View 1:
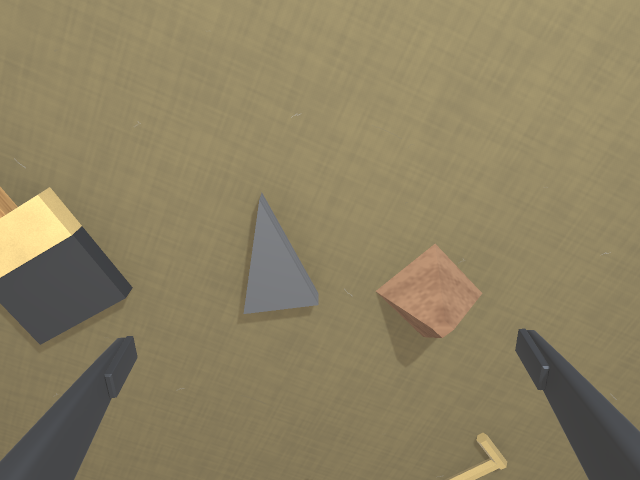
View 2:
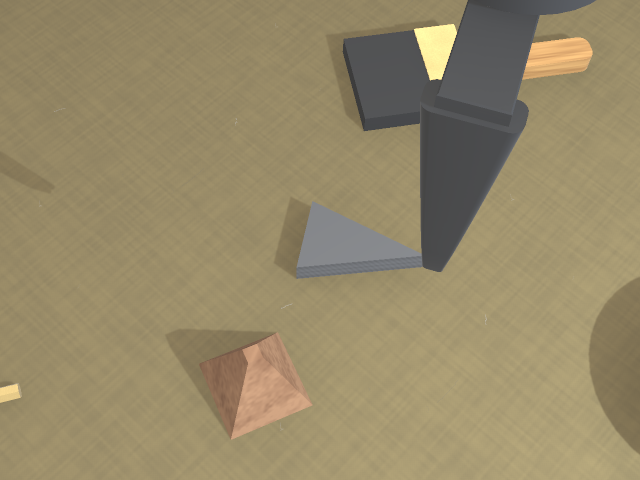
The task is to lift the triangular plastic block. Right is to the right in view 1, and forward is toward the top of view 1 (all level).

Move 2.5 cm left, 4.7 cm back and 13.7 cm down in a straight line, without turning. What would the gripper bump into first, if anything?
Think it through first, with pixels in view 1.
Path of the gripper's tip: (325, 342) to (277, 266)
Height above the table: 15.0 cm to 1.3 cm
Nothing is in the way.
Answer: Nothing
